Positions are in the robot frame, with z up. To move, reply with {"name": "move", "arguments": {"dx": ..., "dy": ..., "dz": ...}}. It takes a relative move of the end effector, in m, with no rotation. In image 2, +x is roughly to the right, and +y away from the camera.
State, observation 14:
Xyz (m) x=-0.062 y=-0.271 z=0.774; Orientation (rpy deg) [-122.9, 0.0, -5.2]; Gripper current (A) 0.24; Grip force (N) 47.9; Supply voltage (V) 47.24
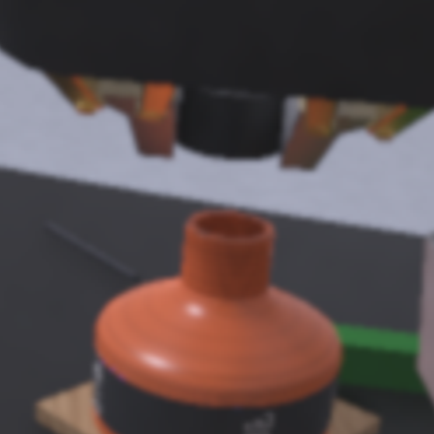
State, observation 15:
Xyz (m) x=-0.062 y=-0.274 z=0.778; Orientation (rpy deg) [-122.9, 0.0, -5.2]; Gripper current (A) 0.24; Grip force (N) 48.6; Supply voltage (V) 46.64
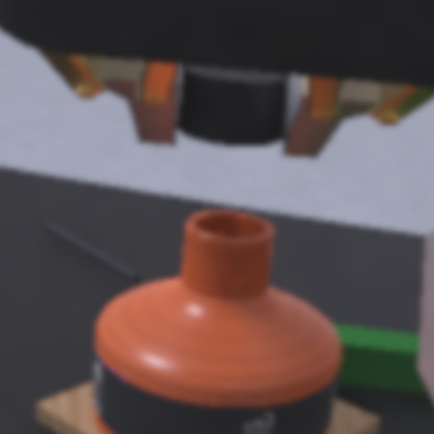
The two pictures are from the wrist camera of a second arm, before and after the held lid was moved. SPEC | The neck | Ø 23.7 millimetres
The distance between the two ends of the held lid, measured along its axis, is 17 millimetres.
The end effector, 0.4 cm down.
{"name": "move", "arguments": {"dx": 0.000, "dy": 0.000, "dz": -0.004}}
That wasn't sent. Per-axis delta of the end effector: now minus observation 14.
x=0.000 y=-0.003 z=0.004
